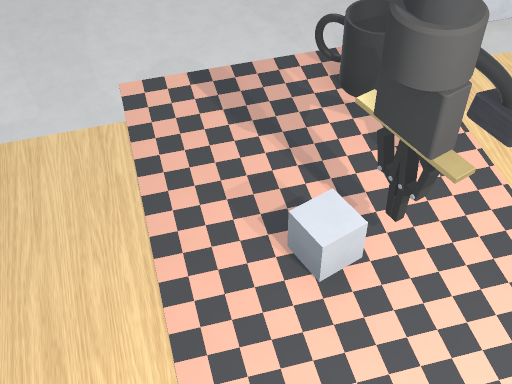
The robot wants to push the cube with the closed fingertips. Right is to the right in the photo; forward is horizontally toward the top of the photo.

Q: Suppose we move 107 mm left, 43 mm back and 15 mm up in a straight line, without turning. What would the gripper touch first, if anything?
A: The cube
